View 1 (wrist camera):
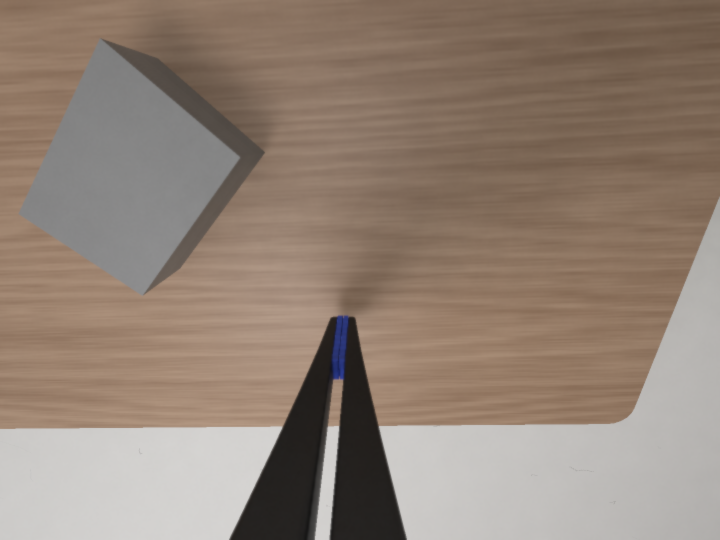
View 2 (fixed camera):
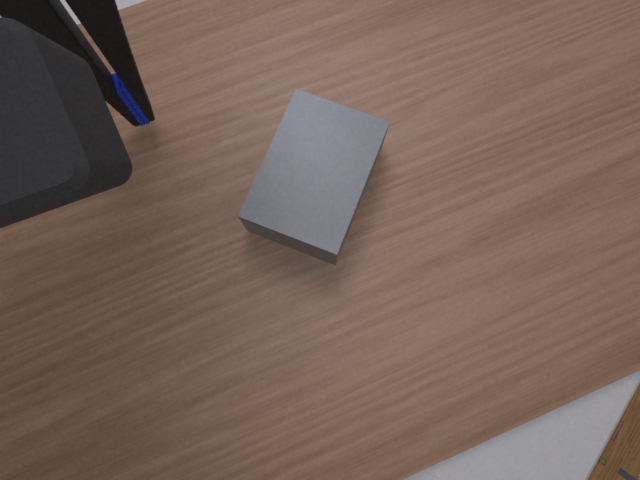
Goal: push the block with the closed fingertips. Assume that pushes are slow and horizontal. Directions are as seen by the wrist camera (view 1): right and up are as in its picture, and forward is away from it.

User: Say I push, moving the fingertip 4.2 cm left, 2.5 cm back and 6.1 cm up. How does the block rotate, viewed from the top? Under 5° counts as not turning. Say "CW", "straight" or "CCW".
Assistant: CCW

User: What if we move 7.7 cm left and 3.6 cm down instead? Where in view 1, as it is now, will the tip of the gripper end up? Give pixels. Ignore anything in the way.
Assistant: (156, 413)

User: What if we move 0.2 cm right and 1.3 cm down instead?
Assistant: (349, 355)
